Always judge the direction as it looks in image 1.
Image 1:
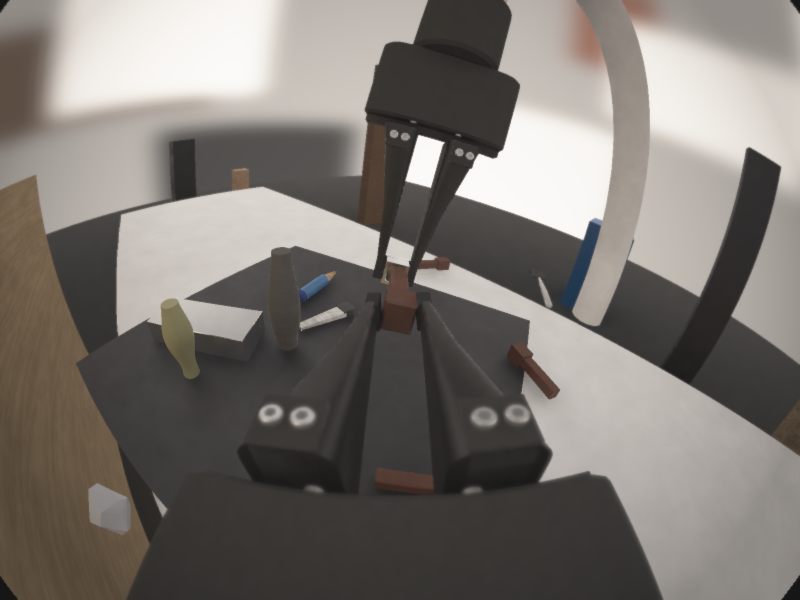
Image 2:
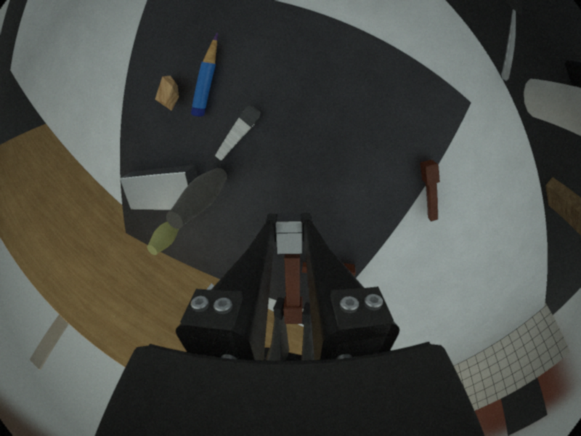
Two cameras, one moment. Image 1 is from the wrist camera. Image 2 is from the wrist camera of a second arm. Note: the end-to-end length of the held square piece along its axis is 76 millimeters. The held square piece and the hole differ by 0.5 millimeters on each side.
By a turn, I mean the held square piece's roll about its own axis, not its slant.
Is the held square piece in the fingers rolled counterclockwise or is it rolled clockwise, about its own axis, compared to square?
Clockwise
